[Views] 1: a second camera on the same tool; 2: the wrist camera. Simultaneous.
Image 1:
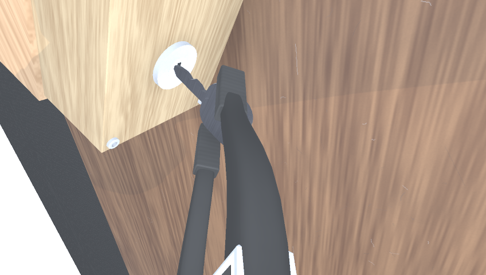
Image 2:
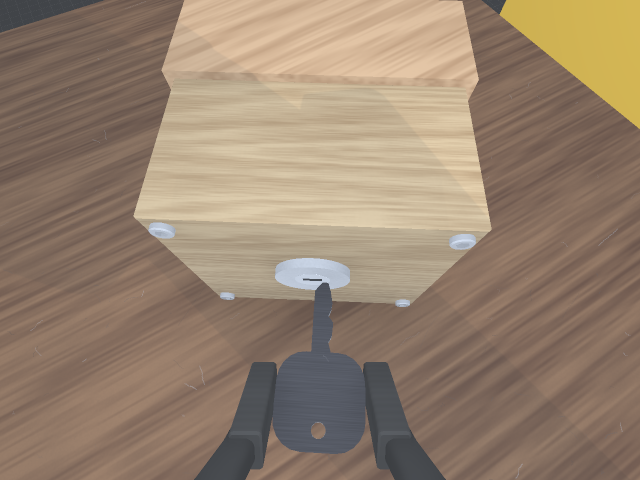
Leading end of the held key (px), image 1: [175, 66]
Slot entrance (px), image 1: [178, 68]
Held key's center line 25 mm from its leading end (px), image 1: [209, 100]
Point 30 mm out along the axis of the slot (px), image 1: [220, 103]
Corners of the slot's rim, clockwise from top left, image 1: [177, 63], [181, 62], [178, 73], [174, 74]
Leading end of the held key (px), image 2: [325, 283]
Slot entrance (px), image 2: [312, 279]
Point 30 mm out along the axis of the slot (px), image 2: [307, 369]
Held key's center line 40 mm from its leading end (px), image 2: [318, 417]
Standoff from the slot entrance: 3 mm
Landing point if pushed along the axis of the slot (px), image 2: [325, 275]
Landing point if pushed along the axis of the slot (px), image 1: [171, 63]
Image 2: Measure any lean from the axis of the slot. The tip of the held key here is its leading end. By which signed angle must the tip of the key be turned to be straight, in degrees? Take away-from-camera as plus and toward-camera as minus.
-6°
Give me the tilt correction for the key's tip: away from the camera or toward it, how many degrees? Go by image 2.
Toward the camera, 6°
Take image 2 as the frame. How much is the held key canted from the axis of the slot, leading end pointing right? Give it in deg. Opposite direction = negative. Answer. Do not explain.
1
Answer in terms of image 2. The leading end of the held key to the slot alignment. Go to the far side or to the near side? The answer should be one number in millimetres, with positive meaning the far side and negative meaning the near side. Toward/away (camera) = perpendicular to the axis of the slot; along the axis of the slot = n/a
6
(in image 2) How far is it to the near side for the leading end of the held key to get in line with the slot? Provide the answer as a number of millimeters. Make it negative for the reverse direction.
-6
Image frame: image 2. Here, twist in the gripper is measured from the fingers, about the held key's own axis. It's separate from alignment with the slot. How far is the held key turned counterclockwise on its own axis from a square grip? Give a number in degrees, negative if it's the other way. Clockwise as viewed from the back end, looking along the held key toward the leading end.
0
